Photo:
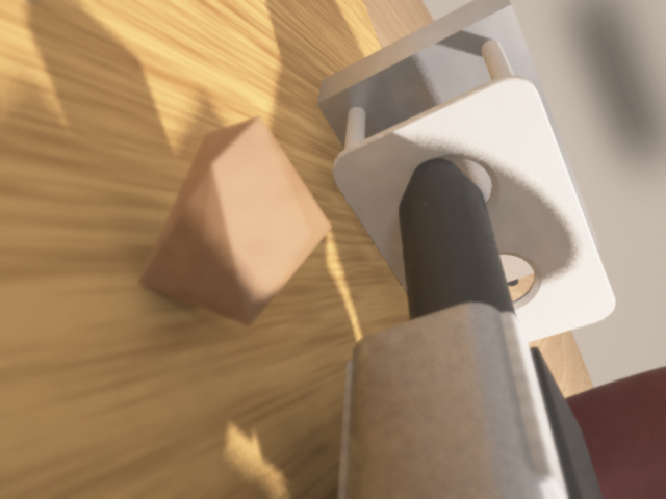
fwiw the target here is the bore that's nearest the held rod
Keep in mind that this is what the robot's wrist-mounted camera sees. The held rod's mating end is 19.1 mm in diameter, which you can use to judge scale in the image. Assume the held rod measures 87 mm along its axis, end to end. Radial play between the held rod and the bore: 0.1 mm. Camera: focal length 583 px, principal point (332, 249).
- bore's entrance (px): (452, 194)
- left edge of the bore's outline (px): (412, 201)
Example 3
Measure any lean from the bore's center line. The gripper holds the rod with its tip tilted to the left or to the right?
The tip is tilted to the left.
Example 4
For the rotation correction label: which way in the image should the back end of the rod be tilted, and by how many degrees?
Left, 2°
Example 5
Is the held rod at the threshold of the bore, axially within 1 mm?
yes
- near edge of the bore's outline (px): (447, 160)
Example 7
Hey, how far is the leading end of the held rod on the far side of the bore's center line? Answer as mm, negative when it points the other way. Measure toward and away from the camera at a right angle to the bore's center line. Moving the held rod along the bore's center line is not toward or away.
-6.1
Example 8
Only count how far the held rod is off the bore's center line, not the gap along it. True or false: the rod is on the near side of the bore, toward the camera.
True
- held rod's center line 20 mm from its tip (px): (446, 234)
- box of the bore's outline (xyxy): [412, 160, 492, 226]
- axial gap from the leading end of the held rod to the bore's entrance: 0.8 mm
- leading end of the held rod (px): (435, 177)
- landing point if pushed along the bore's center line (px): (435, 176)
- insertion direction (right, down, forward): [0.07, -0.62, 0.78]
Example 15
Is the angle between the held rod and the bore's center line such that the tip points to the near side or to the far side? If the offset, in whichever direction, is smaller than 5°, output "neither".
near side
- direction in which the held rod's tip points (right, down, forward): [0.01, -0.70, 0.72]
